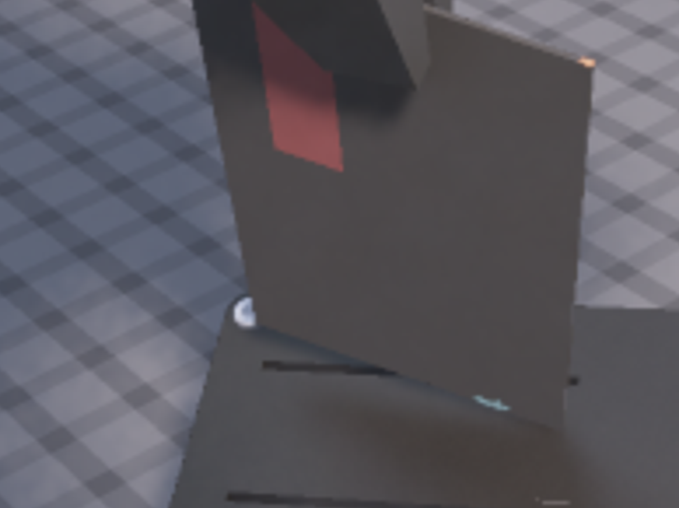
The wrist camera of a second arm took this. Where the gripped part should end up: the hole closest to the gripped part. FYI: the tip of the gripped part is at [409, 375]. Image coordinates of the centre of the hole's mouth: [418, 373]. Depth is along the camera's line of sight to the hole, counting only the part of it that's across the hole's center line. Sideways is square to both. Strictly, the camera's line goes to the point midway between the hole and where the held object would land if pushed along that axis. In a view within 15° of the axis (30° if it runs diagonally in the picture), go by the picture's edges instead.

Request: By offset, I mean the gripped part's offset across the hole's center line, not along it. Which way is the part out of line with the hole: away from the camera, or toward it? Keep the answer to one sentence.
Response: It is out of line toward the camera.
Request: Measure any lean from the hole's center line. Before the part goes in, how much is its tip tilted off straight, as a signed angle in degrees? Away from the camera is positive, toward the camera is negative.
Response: +6°
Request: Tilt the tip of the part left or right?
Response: Right
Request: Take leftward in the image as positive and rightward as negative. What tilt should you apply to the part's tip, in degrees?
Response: -10°
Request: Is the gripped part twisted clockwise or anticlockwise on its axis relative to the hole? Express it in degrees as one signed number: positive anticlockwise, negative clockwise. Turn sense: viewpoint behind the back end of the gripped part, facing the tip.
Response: -12
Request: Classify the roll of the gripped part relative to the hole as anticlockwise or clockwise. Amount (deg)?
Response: Clockwise, 12 deg
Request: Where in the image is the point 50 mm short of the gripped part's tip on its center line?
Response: [396, 181]
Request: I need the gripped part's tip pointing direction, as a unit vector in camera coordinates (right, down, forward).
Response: [-0.09, 0.43, 0.90]
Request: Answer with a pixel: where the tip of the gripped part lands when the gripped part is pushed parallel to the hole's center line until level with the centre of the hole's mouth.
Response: [416, 393]
